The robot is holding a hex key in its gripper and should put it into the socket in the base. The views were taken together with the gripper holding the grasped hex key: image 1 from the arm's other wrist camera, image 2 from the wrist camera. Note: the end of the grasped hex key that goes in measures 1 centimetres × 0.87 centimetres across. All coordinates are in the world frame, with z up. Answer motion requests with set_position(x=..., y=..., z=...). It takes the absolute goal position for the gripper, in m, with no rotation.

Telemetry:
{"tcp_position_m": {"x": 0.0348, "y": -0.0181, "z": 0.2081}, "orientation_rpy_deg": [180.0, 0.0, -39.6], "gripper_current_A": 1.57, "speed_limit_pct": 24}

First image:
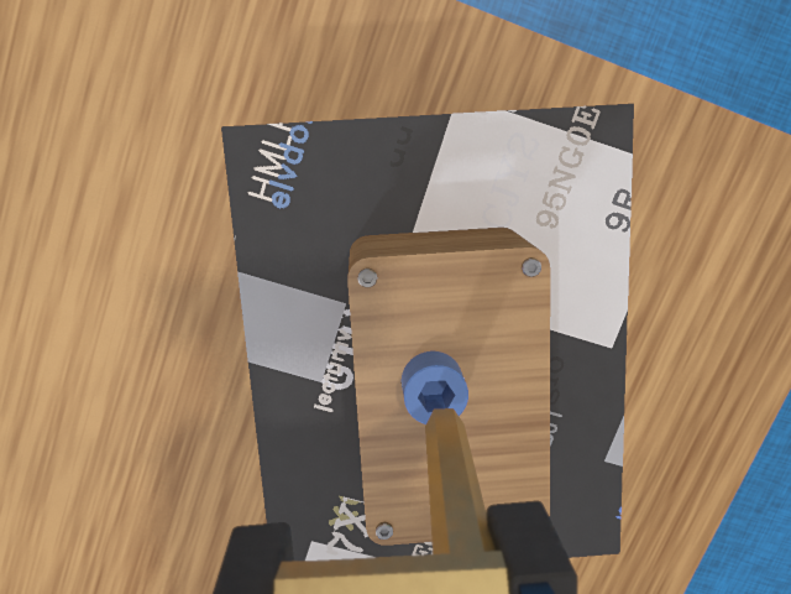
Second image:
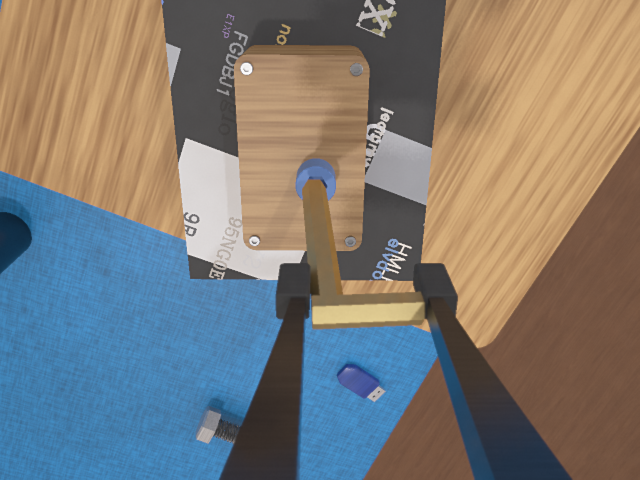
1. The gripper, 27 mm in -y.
set_position(x=0.0348, y=-0.0451, z=0.2081)
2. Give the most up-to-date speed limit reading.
24%
